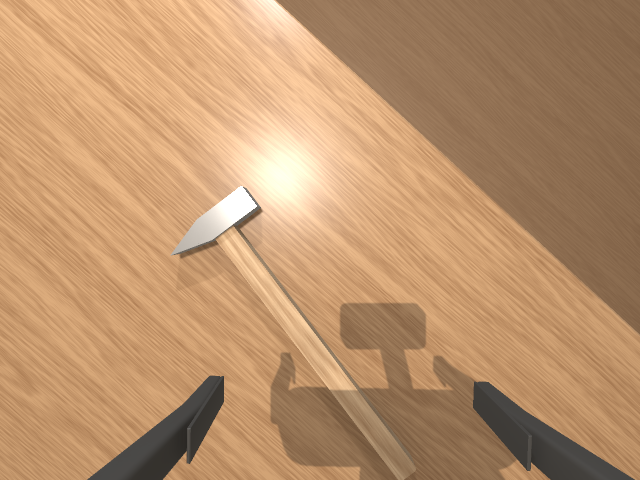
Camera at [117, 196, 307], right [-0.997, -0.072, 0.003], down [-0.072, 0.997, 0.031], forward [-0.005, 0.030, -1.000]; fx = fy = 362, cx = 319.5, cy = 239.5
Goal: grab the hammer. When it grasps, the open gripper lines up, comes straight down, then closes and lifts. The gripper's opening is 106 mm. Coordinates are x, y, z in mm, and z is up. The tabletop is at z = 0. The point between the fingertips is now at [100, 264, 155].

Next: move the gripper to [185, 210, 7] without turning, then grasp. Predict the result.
It's held firmly, and lifts cleanly.

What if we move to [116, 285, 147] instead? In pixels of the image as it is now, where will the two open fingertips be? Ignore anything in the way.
[188, 424] and [424, 429]

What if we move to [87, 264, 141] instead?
[258, 377] and [486, 382]
